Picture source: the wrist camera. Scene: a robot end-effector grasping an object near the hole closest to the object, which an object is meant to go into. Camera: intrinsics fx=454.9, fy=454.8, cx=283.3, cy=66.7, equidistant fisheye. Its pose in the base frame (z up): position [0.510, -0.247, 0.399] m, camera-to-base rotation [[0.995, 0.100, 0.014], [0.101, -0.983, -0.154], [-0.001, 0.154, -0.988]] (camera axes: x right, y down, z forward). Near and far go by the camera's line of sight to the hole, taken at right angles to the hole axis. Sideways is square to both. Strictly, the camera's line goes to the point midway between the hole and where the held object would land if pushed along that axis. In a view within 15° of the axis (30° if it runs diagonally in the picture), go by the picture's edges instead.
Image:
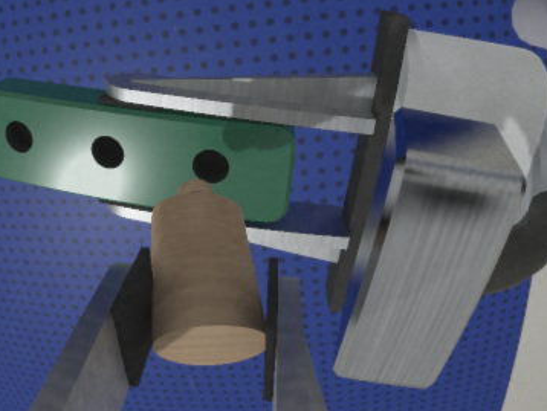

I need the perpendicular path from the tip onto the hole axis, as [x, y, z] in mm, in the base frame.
[1.5, -0.4, 0.0]
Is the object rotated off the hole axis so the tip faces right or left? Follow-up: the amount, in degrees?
Left, 14.8°
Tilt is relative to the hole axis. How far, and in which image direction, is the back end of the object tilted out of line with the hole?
14.8° to the right
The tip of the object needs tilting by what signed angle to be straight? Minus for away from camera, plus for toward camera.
-4.4°
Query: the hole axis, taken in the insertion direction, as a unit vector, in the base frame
[-0.01, 0.06, -1.00]
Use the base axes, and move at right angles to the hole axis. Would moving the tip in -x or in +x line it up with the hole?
+x
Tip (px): (195, 193)
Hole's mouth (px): (210, 166)
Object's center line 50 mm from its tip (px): (211, 344)
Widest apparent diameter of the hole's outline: 37 px
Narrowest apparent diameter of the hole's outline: 33 px
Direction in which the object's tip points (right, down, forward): [-0.21, -0.36, 0.91]
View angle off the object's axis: 37.0°
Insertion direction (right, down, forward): [0.00, -0.21, 0.98]
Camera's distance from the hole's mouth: 14.4 cm
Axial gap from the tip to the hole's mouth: 19 mm
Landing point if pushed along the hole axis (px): (206, 165)
